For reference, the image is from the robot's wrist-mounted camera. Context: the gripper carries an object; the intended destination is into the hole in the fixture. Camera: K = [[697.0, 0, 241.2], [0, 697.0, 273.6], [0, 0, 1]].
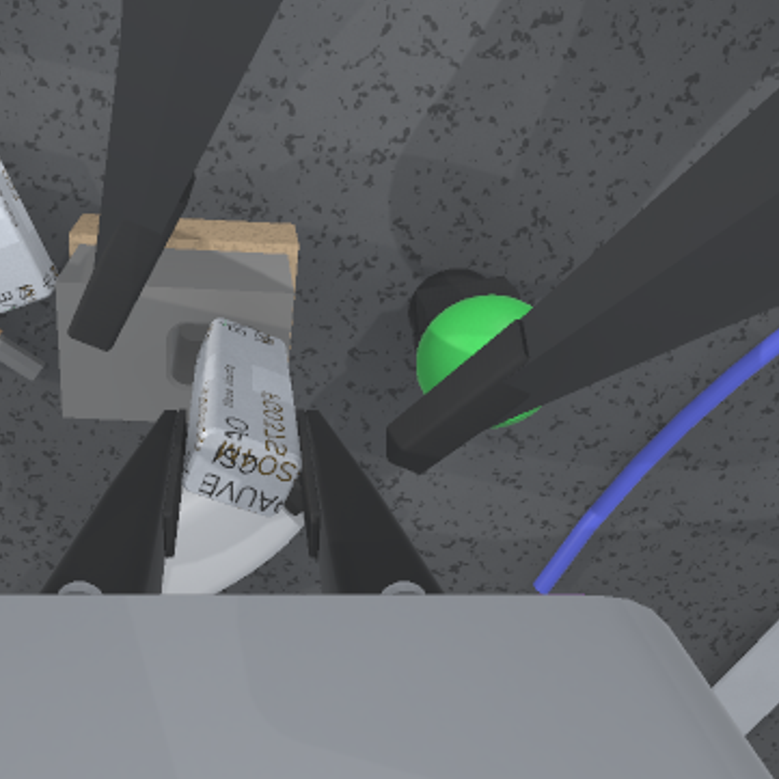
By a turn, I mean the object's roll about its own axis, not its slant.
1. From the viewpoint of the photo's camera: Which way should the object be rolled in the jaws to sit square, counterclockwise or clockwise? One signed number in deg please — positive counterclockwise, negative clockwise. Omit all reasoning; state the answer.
+22
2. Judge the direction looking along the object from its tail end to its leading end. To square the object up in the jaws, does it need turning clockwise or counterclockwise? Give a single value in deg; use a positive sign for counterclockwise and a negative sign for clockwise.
+22
